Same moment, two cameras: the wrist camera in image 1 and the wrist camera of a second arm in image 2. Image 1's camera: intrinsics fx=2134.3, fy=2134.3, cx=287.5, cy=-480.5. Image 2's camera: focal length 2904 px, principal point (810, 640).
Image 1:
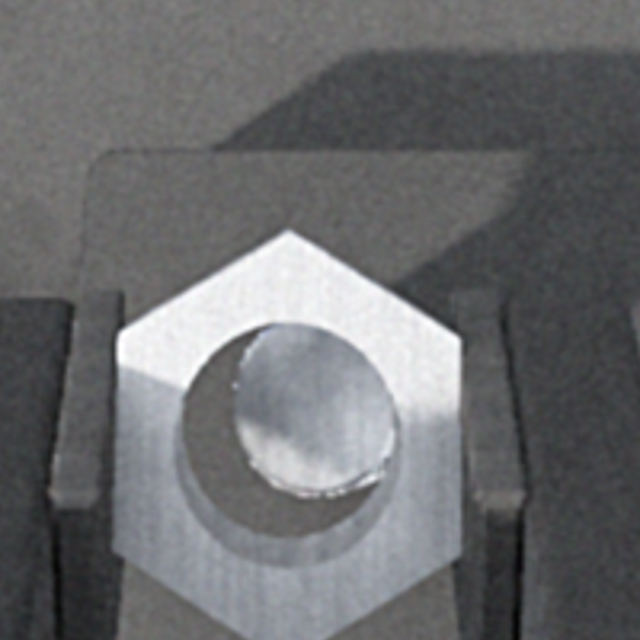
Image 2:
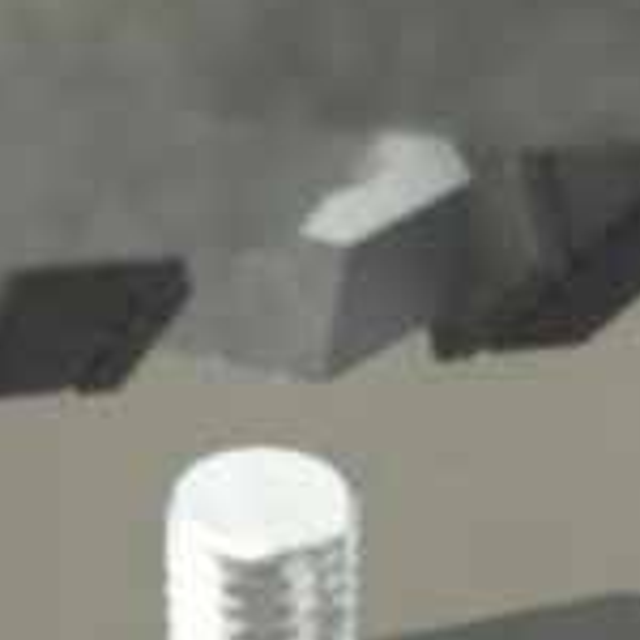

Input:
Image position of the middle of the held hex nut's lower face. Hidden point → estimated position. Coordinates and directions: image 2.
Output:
(262, 275)

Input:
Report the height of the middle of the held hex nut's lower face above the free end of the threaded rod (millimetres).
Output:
14.4

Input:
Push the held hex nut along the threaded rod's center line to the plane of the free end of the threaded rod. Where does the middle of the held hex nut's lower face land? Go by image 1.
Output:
(310, 423)

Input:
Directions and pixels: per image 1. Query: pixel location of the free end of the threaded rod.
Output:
(316, 401)

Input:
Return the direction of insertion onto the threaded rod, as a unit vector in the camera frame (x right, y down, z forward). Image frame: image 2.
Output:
[-0.11, 0.79, 0.61]

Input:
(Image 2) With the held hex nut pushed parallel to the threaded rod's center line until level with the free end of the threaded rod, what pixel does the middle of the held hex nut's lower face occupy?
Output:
(262, 510)

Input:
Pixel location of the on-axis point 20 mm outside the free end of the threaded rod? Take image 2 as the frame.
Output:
(261, 162)

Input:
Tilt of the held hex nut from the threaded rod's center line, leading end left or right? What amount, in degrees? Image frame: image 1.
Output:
5° left

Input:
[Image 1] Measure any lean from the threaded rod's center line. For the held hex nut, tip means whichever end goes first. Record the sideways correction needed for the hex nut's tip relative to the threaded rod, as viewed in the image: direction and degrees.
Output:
Right, 5°

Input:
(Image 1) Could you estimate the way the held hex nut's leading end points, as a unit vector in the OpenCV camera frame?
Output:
[0.00, 0.29, 0.96]

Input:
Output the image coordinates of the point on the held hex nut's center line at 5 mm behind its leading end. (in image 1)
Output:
(288, 434)

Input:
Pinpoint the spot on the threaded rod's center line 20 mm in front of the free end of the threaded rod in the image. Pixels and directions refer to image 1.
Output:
(285, 396)

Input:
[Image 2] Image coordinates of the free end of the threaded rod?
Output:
(262, 497)

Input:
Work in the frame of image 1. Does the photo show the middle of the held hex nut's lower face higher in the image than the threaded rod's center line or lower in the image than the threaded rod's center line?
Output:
Lower

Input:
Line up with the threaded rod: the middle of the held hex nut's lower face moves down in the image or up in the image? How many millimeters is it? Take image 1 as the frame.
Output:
1.1 mm up

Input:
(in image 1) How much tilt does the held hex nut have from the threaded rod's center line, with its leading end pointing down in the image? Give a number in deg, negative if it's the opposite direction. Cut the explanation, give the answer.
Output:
-6

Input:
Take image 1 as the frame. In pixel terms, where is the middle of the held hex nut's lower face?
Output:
(288, 422)

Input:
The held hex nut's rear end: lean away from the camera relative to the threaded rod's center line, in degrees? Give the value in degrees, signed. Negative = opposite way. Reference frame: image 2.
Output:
-4
